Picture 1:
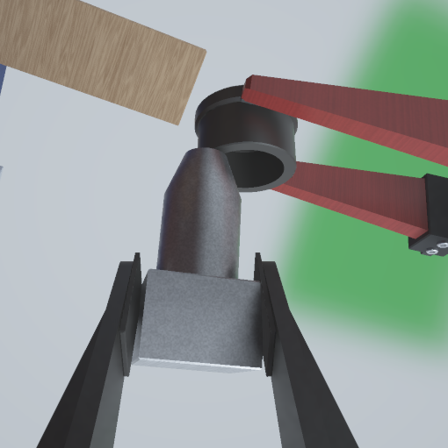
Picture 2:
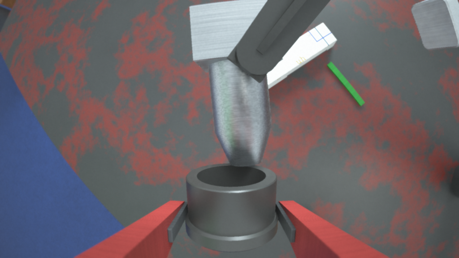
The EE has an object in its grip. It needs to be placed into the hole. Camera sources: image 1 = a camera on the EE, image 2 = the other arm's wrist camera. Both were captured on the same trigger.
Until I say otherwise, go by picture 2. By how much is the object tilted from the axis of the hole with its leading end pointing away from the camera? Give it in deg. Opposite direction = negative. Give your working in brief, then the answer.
If it were straight, the object would be seen about 75° from end-on
It's seen about 76° from end-on
Its back end leans 76 - 75 = 1° away from the camera, so its leading end points toward the camera
Answer: -1
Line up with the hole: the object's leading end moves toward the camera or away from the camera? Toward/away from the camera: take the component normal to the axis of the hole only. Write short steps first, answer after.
Picture 2: leading end at (245, 162), hole at (231, 174)
Picture 1: leading end at (205, 157), hole at (246, 170)
Let g be the gap along the axis, d the offset away from picture 2's camera, and s the offset to the right in picture 2
s ≈ 6.2 mm
In picture 2 it looks 5.7 mm out along the axis: 0.95 g + 0.31 d - 0.01 s = 5.7
In picture 1 it looks -13.9 mm across the axis (right is positive): -0.96 d + 0.28 s = -13.9
Solving: g = 0.8 mm, d = 16.3 mm
Answer: Toward
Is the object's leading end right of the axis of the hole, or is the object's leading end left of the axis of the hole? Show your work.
Leading end at (245, 162), hole at (231, 174)
Gap along the axis ≈ 0.8 mm
Pushed straight in, it lands at (245, 164)
Its miss has a component of 14.4 px right
Scale that way ≈ 2.34 px/mm
Offset = 14.4 / 2.34 = 6.2 mm
Answer: Right
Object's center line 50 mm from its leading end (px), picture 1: (195, 302)
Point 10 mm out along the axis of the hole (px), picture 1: (246, 194)
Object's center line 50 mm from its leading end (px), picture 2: (235, 53)
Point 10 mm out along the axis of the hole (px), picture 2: (231, 150)
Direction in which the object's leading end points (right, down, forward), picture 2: [0.09, 0.99, 0.11]
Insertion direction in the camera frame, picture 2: [0.00, 0.99, 0.13]
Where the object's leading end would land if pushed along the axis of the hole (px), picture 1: (205, 155)
